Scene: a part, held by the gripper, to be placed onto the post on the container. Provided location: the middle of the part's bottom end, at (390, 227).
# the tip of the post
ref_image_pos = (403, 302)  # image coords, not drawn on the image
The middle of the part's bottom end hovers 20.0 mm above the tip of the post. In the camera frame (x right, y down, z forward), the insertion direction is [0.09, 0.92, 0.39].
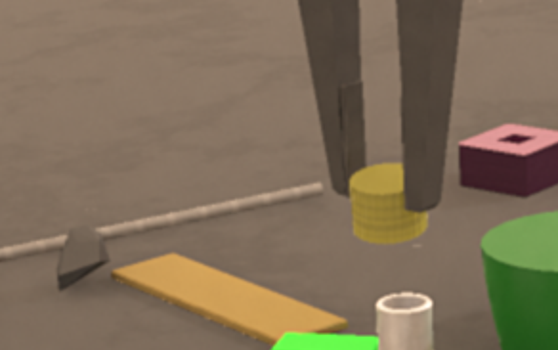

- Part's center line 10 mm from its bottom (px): (387, 194)
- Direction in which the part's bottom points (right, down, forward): [0.14, 0.85, 0.51]
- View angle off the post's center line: 70°
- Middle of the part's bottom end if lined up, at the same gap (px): (401, 233)
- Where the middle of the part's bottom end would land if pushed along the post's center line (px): (393, 296)

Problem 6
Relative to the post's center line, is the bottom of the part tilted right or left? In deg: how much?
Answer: Right, 2°

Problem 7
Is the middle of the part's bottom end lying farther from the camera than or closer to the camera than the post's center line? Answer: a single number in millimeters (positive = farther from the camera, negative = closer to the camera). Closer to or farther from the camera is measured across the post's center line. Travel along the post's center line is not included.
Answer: 5.6

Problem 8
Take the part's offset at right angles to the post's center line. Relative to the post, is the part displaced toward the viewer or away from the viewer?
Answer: Away from the viewer

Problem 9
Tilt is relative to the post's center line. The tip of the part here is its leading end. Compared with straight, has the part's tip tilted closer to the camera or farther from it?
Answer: Farther from the camera.

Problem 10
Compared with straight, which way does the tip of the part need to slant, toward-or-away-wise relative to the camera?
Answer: Toward the camera
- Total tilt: 8°
